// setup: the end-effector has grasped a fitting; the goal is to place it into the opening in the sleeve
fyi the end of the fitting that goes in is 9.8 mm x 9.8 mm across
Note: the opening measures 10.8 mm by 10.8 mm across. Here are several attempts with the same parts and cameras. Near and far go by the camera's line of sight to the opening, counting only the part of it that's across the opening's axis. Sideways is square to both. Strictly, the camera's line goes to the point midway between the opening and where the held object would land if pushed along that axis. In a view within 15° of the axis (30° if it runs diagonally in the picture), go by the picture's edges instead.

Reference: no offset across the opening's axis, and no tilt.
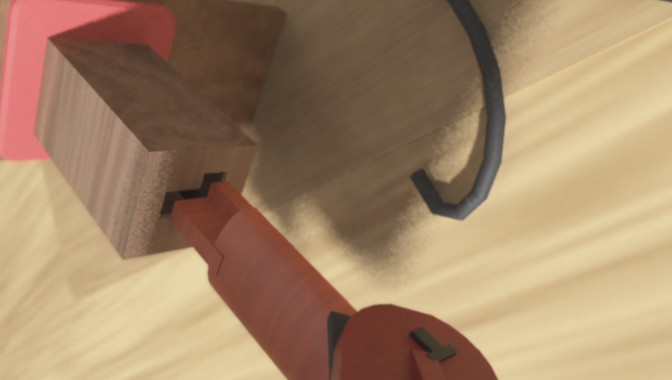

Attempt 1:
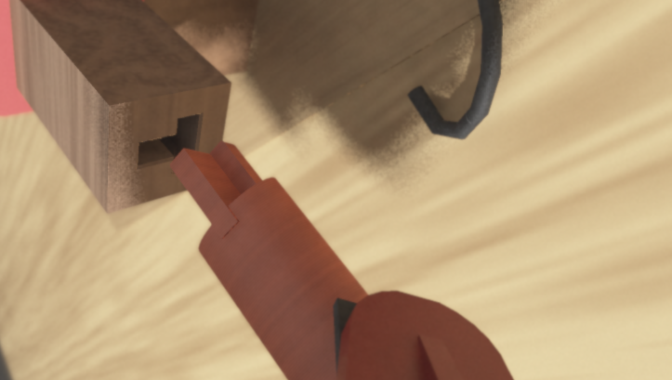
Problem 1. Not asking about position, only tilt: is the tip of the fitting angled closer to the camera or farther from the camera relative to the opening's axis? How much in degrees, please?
Closer, 11 degrees
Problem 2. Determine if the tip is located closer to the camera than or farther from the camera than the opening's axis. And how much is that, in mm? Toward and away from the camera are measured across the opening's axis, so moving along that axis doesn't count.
Closer, 2 mm
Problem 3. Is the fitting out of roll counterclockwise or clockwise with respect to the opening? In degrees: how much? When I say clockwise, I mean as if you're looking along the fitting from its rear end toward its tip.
Clockwise, 31 degrees
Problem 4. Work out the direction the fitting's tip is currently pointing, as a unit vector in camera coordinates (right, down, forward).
[-0.59, -0.72, 0.37]
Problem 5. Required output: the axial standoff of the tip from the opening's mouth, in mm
8 mm

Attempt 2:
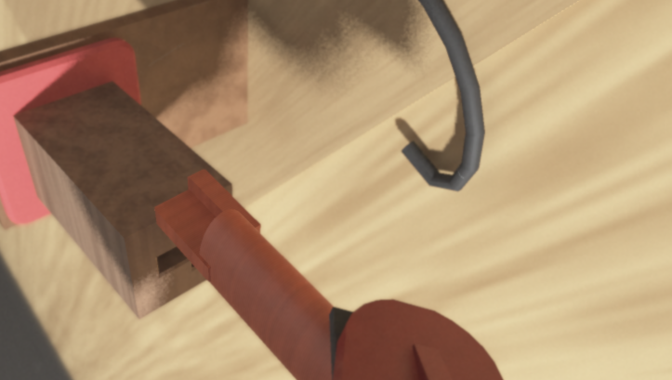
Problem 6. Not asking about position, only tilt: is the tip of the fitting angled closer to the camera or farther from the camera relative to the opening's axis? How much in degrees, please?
Closer, 4 degrees
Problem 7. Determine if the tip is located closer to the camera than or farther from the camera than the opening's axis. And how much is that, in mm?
Closer, 12 mm
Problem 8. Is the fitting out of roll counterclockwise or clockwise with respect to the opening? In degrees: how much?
Counterclockwise, 2 degrees
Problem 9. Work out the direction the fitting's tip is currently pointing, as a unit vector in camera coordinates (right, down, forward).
[-0.66, -0.59, 0.47]
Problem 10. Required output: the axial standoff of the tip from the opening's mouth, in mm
1 mm

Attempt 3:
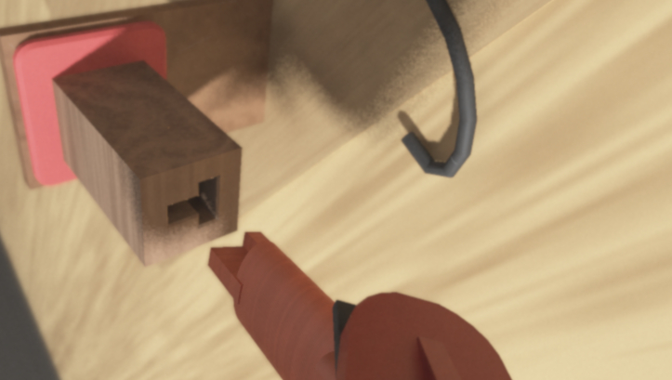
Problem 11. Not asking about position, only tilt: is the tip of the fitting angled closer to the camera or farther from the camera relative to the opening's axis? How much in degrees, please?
Farther, 18 degrees
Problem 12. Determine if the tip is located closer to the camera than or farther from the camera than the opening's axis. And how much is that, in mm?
Farther, 4 mm
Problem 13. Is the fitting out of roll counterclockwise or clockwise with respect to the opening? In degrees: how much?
Clockwise, 15 degrees
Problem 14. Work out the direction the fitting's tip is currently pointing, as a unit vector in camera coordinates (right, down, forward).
[-0.48, -0.35, 0.81]
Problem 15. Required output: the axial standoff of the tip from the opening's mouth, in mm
12 mm

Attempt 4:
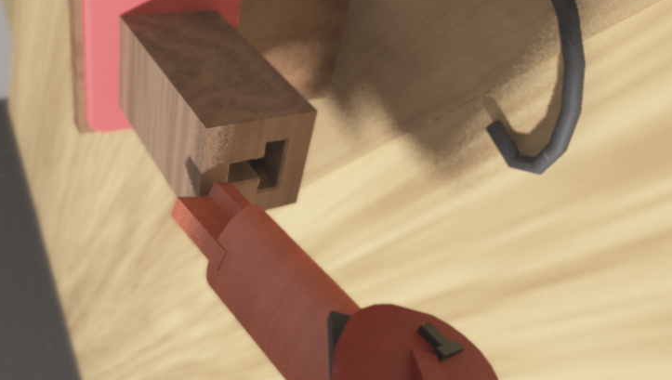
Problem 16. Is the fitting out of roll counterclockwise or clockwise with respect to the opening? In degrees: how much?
Clockwise, 18 degrees
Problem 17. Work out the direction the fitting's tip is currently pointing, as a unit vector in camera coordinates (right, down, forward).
[-0.61, -0.55, 0.57]
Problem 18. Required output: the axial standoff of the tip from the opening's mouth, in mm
1 mm

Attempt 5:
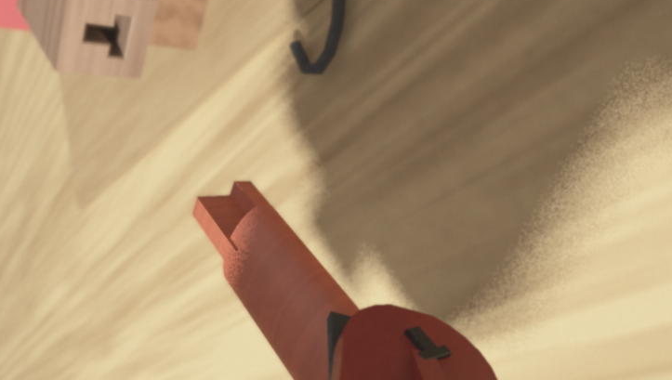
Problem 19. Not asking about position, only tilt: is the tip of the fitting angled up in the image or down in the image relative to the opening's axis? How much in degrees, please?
0 degrees
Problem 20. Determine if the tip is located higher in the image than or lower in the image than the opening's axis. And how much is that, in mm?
Lower, 2 mm
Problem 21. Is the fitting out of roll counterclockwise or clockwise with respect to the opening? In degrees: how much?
0 degrees
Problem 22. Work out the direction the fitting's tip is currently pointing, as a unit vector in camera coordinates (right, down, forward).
[-0.53, -0.56, 0.64]
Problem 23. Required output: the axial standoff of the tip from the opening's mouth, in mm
66 mm

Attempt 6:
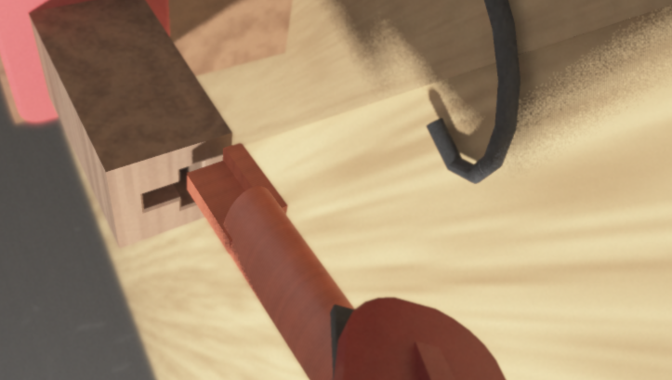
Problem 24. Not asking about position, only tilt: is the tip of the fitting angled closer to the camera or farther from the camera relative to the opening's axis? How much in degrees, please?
Farther, 1 degree
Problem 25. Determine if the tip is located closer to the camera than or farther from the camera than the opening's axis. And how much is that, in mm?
Closer, 4 mm
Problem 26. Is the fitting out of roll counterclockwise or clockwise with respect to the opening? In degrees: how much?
Clockwise, 1 degree
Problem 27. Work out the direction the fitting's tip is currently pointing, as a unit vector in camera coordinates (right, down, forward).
[-0.53, -0.69, 0.49]
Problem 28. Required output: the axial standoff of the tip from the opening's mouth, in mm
3 mm
